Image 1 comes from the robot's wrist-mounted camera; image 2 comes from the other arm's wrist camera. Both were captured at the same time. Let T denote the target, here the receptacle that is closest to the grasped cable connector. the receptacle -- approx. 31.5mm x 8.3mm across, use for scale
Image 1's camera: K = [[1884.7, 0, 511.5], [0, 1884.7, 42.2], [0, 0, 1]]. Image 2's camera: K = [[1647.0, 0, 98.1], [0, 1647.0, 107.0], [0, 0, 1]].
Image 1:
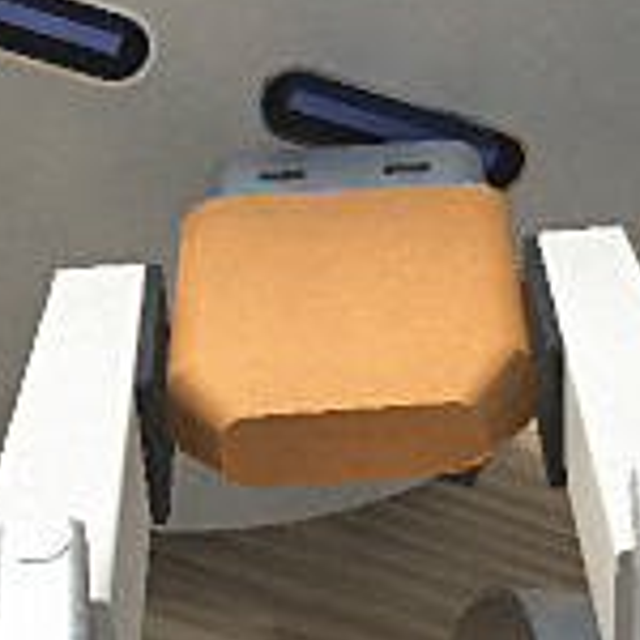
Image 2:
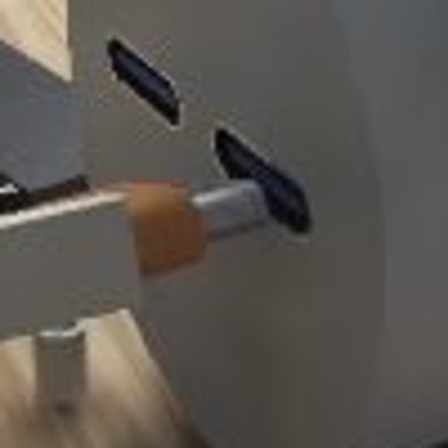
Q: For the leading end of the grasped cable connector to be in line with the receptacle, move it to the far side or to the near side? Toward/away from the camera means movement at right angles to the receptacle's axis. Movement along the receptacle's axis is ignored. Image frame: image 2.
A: near side
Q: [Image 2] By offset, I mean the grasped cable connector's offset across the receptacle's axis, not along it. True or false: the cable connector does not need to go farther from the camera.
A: True
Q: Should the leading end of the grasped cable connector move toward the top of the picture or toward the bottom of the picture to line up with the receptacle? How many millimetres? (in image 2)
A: 2.2 mm up
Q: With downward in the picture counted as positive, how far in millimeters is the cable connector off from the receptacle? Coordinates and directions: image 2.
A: +2.2 mm
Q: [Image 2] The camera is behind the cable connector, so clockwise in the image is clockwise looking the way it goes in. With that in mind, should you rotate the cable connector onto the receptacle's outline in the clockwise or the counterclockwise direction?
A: Rotate it in the clockwise direction.
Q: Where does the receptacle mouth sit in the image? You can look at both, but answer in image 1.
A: (394, 133)
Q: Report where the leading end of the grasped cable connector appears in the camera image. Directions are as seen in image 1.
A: (346, 174)
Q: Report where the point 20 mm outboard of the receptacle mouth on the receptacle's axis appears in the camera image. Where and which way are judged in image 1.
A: (406, 224)
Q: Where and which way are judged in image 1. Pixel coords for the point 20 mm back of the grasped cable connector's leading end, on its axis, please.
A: (349, 278)
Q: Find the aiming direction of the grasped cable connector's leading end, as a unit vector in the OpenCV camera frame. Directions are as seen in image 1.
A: [-0.09, -0.47, 0.88]
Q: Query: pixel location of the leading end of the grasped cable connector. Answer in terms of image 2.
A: (227, 200)
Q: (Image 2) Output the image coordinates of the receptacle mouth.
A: (259, 179)
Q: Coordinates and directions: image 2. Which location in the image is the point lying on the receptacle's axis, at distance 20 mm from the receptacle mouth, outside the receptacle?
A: (146, 205)
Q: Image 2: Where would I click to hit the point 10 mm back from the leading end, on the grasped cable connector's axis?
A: (172, 216)
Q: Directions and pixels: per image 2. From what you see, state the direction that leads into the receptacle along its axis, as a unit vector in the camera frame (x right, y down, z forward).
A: [0.92, -0.19, 0.35]
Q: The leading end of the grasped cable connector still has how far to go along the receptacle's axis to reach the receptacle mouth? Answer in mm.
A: 3.5 mm
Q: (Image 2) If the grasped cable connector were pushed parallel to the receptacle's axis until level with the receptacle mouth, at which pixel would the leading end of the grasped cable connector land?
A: (246, 196)
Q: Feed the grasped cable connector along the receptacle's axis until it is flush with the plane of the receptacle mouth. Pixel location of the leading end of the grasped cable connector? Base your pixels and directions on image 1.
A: (344, 159)
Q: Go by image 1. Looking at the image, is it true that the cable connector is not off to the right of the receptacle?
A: Yes
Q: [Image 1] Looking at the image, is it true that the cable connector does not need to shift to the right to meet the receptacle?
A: No
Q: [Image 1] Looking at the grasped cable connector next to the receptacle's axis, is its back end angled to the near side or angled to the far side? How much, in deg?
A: 3° to the far side
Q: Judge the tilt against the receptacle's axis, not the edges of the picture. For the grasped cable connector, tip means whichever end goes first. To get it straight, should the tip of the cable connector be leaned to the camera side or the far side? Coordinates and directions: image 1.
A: Lean it 3° to the far side.
